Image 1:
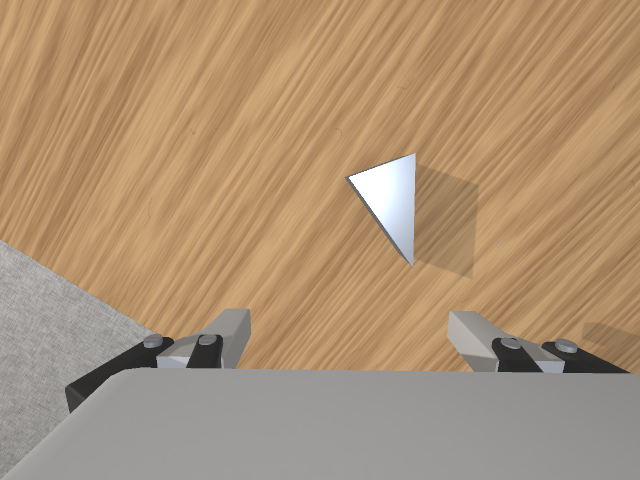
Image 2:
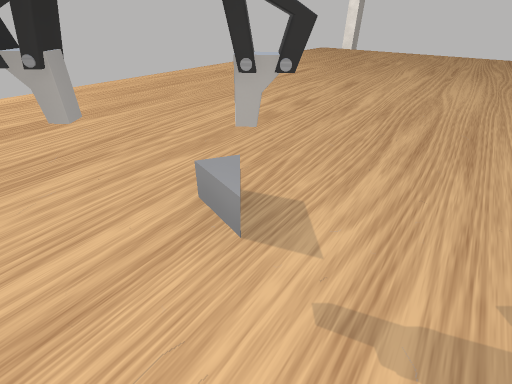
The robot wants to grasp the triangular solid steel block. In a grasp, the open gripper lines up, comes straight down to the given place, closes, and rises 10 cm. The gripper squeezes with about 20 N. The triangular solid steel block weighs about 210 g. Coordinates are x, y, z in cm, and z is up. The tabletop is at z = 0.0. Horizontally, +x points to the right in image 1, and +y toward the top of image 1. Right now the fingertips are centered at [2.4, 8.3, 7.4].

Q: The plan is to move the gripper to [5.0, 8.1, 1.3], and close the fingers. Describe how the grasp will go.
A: The fingers miss it, and close on air.
